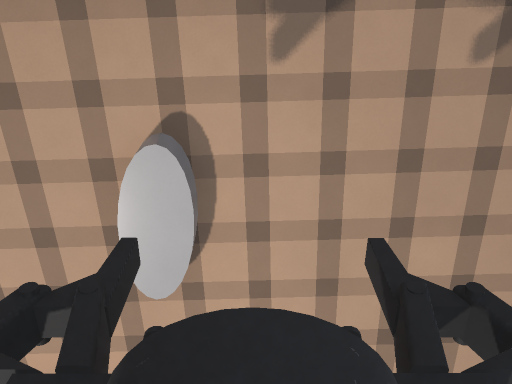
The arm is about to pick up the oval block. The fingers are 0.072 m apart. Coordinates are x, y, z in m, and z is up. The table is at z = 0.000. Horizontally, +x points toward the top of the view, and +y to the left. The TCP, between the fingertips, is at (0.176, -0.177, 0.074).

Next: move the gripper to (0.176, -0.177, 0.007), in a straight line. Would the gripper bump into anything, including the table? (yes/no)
yes

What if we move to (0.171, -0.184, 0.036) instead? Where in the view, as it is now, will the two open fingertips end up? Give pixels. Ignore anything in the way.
(179, 210) and (359, 211)

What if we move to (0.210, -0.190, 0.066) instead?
(174, 140) and (414, 141)
